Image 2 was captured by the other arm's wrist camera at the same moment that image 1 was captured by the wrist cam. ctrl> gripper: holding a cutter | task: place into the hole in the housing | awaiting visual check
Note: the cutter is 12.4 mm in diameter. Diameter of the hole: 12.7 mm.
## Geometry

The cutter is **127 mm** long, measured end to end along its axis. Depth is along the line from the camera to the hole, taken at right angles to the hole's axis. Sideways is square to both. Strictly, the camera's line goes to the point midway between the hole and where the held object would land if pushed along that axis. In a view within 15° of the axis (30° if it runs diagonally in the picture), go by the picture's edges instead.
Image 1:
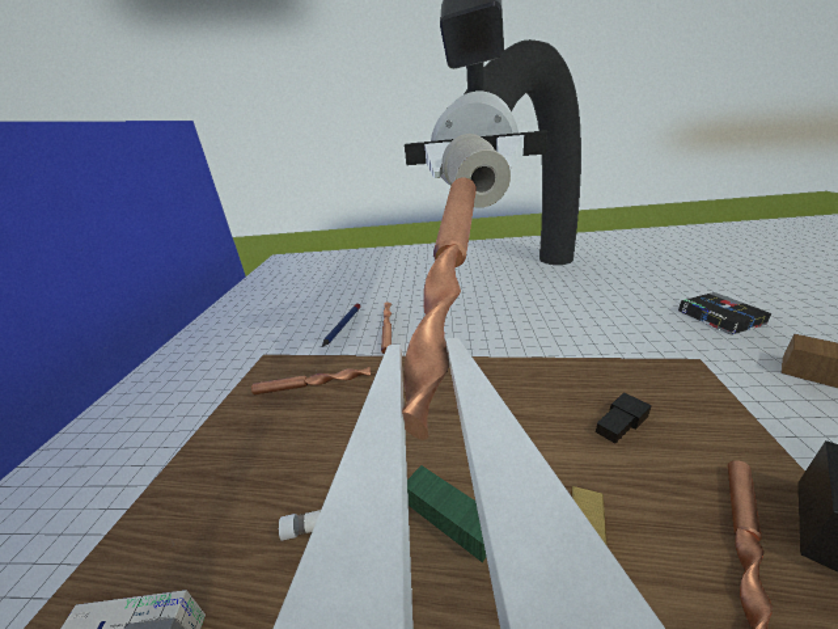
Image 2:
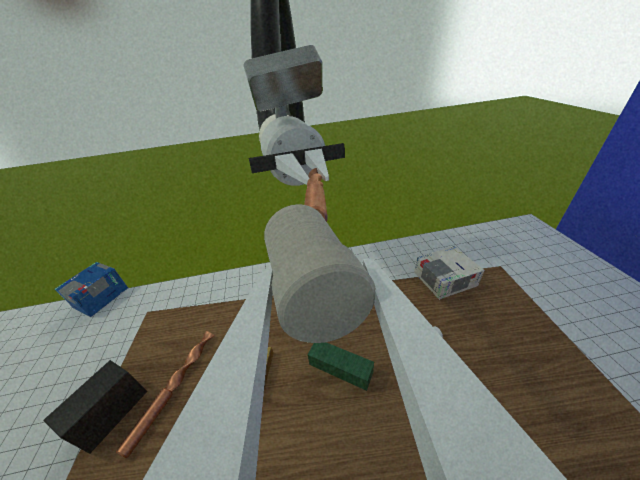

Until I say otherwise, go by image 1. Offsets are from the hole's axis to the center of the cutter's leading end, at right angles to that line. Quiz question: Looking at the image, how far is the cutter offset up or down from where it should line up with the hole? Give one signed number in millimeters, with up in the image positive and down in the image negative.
-2 mm
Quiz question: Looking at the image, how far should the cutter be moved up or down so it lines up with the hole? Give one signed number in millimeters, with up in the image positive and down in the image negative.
+2 mm
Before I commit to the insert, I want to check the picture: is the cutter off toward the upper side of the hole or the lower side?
It's off toward the lower side in the picture.
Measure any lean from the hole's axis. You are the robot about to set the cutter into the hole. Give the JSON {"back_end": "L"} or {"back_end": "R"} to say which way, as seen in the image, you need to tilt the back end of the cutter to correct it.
{"back_end": "R"}
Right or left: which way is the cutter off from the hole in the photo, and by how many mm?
Left, 12 mm
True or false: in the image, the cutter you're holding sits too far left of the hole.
True
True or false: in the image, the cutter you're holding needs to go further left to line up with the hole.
False
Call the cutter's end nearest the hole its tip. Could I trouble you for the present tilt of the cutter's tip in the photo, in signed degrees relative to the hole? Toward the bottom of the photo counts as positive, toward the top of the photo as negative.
-11°
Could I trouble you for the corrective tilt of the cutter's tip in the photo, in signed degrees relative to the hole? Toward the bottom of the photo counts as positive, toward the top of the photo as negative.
+11°
